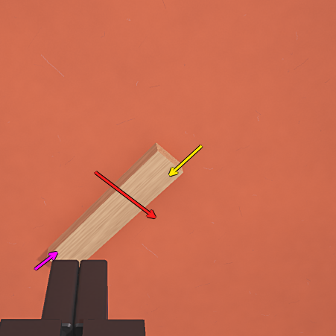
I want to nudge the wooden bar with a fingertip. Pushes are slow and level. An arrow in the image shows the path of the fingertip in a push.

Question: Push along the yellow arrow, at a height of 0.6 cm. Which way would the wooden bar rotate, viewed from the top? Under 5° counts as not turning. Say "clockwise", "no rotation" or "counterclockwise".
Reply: no rotation
